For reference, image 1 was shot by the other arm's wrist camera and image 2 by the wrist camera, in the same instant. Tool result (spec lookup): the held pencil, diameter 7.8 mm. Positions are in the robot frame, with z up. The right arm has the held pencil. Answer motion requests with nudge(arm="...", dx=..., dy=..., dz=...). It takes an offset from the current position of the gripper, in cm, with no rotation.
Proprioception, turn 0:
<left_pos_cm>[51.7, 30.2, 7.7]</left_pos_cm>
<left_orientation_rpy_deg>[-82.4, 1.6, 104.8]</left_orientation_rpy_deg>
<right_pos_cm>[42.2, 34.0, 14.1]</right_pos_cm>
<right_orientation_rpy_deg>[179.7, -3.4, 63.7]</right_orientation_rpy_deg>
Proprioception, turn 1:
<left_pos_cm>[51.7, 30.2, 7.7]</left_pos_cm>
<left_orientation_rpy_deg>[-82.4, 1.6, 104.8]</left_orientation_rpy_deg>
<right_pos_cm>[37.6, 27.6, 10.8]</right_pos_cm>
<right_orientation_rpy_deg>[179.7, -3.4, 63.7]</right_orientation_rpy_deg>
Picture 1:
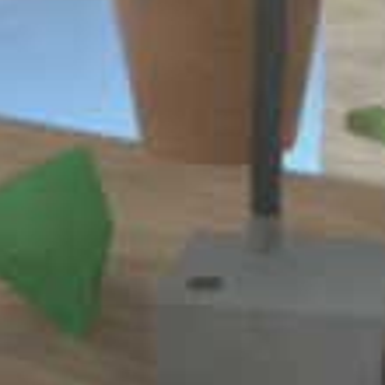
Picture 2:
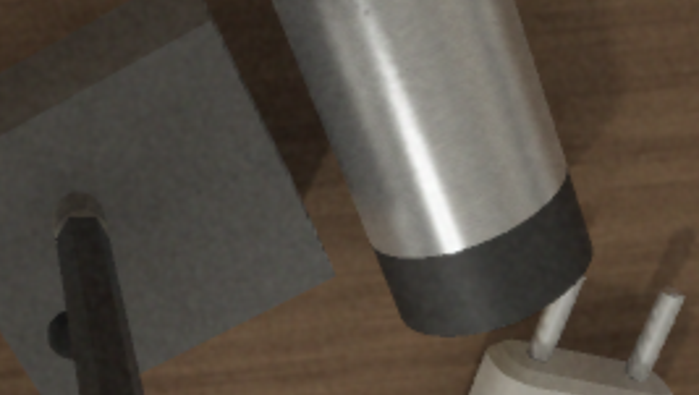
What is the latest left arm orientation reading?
[-82.4, 1.6, 104.8]

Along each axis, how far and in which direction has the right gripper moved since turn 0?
[-4.6, -6.4, -3.3]

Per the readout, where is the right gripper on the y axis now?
27.6

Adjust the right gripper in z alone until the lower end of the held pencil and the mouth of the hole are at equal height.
nudge(arm="right", dx=0.0, dy=0.0, dz=-0.2)
